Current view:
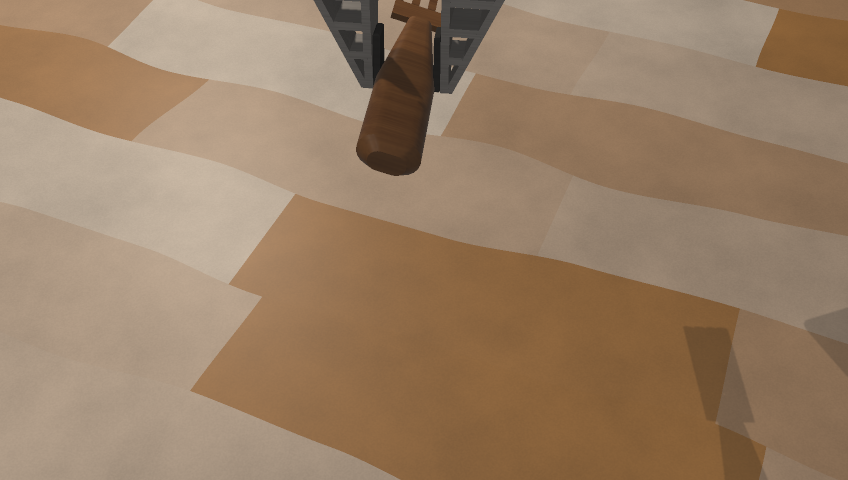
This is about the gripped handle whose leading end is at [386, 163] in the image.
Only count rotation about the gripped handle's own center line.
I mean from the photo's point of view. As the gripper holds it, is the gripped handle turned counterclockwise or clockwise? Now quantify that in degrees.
15.8° clockwise

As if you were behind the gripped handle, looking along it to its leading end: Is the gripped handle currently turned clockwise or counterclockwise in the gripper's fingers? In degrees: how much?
15.8° counterclockwise

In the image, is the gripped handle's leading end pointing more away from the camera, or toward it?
Toward

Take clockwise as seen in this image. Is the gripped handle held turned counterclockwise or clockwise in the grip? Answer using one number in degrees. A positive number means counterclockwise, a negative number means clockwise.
-15.8

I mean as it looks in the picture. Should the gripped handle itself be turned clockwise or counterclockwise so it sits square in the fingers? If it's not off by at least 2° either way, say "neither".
Counterclockwise
